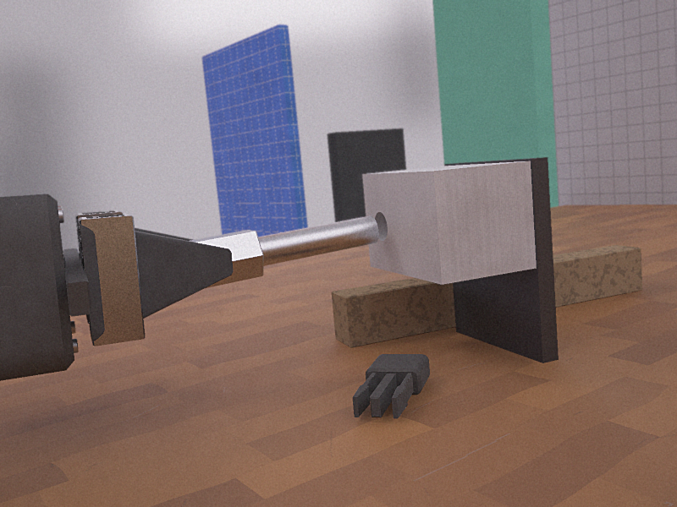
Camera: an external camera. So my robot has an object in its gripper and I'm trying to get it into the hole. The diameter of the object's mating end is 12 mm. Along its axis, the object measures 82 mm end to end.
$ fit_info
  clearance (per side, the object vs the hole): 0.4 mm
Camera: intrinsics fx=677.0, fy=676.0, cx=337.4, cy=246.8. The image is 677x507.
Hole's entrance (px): (380, 226)
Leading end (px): (372, 229)
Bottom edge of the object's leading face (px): (375, 243)
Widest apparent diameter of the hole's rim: 29 px
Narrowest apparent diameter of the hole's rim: 13 px
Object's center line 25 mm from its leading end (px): (318, 240)
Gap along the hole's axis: 6 mm
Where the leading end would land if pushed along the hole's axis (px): (385, 227)
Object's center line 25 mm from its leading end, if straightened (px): (318, 236)
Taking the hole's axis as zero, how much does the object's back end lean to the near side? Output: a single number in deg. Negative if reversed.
-1
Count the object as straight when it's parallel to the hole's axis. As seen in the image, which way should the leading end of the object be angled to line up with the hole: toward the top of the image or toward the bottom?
bottom
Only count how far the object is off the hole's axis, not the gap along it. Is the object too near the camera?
Yes
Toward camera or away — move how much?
4 mm away from the camera.
